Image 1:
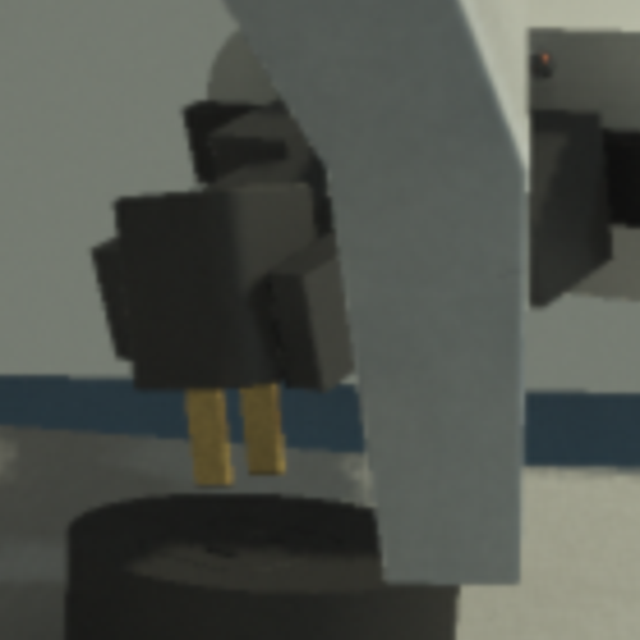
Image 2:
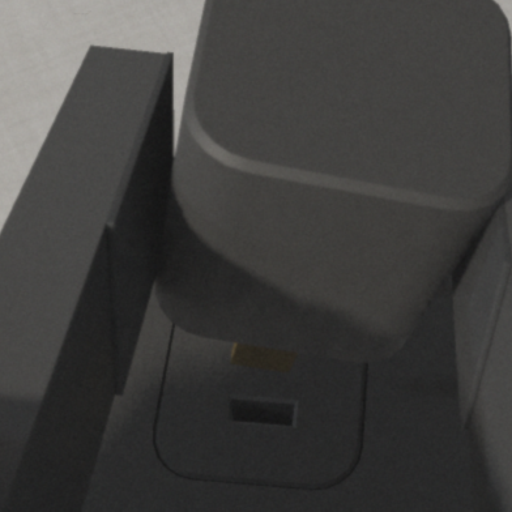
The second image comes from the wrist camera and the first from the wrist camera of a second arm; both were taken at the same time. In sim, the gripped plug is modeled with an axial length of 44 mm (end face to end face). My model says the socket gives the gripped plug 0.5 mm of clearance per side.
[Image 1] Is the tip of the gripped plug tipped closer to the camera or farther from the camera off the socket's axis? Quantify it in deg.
closer, 6 degrees

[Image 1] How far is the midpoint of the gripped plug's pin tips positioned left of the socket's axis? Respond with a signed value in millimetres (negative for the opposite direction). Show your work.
Tip at (241, 481), socket at (243, 544)
Gap along the axis ≈ 10.4 mm
Pushed straight in, it lands at (238, 545)
Its miss has a component of 4.9 px left
Scale that way ≈ 6.42 px/mm
Offset = 4.9 / 6.42 = 0.8 mm
Answer: +0.8

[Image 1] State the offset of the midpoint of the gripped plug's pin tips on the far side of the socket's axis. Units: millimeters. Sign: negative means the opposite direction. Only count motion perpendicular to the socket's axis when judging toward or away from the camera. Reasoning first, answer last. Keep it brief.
Image 1: tip at (241, 481), socket at (243, 544)
Image 2: tip at (266, 309), socket at (267, 359)
Let g be the gap along the axis, d the offset away from image 1's camera, and s the offset to the right in image 1
s ≈ -0.8 mm
In image 1 it looks 9.8 mm out along the axis: 0.97 g + 0.25 d = 9.8
In image 2 it looks 5.3 mm out along the axis: 0.4 g - 0.79 d - 0.46 s = 5.3
Solving: g = 10.4 mm, d = -1.0 mm
Answer: -1.0

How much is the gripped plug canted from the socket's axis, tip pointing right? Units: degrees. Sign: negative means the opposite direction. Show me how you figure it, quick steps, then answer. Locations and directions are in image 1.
Tip at (241, 481)
30 mm back along its center line: (221, 284)
If it were straight, that would be at (250, 286)
The difference has a component of 29.3 px left
At about 6.69 px/mm, that's 29.3 / 6.69 = 4.4 mm
Its upper end leans asin(4.4 / 30) = 8° that way, so its tip points right
Answer: +8
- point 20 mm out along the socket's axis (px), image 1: (249, 419)
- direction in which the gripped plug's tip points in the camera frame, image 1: [0.08, 0.97, 0.24]
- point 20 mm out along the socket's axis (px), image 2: (264, 279)
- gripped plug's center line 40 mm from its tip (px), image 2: (349, 89)
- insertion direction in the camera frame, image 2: [-0.05, 0.58, 0.82]
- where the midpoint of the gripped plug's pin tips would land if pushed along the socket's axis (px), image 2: (268, 348)
